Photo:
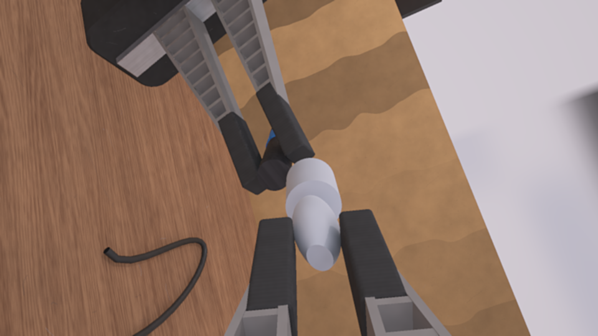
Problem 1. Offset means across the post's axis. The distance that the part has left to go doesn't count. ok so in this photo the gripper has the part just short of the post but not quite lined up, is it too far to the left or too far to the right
too far to the right
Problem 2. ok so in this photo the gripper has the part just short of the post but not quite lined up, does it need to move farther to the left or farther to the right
farther to the left
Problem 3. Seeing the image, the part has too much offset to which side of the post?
The right
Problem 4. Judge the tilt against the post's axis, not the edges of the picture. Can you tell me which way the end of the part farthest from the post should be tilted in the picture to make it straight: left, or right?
Left
